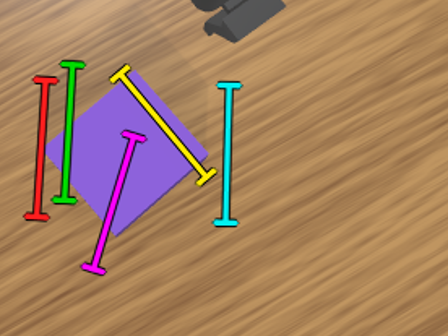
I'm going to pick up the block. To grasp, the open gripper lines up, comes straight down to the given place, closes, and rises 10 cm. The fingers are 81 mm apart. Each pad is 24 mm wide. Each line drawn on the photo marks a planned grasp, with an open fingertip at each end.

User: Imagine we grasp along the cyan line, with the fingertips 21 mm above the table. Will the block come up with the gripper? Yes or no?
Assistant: No
